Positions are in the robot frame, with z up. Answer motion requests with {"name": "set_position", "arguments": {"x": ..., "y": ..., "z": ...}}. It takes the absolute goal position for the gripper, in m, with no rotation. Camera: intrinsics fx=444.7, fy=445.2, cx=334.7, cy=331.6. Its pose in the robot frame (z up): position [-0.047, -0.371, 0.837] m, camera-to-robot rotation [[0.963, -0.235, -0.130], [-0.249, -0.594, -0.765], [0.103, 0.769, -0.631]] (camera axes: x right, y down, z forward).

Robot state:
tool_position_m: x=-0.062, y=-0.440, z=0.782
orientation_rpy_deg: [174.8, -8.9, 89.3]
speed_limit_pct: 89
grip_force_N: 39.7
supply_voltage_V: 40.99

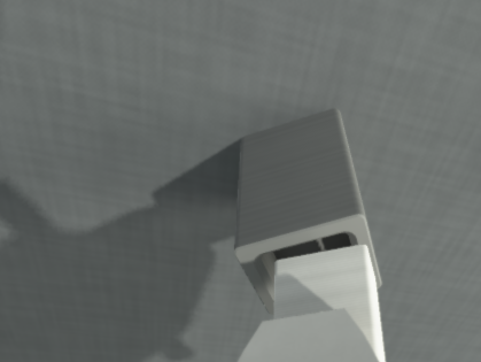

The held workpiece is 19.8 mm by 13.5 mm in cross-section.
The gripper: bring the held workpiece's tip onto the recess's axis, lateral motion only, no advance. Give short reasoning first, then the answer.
Now at x=-0.062, y=-0.440, z=0.782
Move by x=-0.004, y=-0.003, z=0.000
x: -0.062 - 0.004 = -0.066
y: -0.440 - 0.003 = -0.443
z: 0.782 + 0.000 = 0.782
=> {"name": "set_position", "arguments": {"x": -0.066, "y": -0.443, "z": 0.782}}
